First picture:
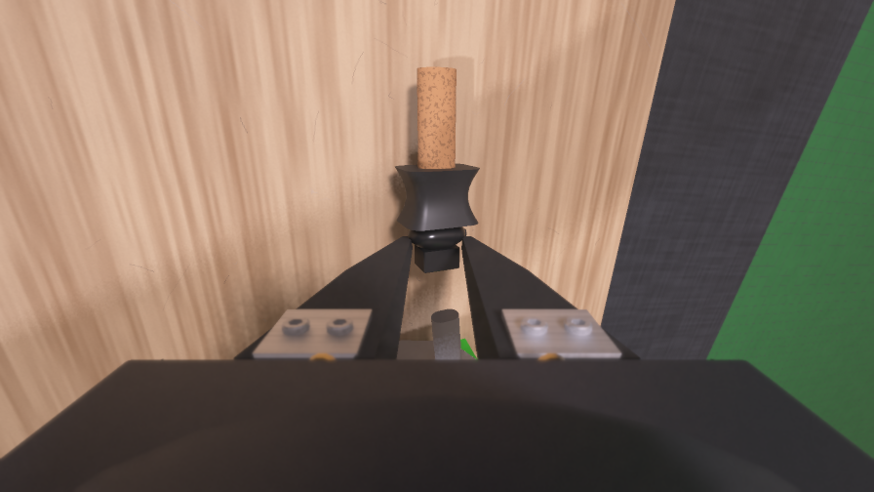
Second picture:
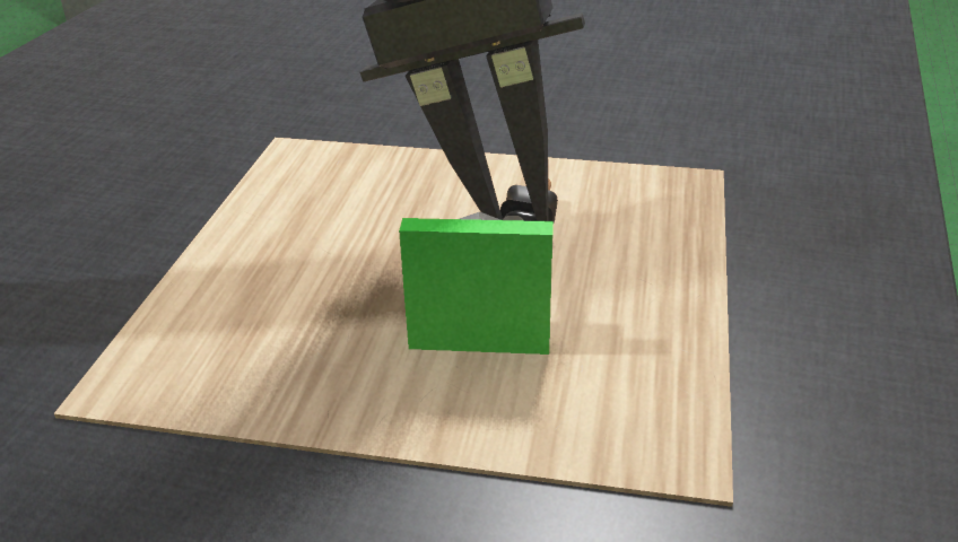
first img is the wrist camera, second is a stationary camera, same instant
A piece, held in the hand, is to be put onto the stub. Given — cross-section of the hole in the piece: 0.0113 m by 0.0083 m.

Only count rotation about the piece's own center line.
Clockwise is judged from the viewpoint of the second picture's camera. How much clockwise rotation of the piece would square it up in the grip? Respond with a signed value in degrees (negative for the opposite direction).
-22

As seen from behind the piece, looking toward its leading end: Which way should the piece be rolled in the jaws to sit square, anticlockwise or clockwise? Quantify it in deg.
22 degrees clockwise
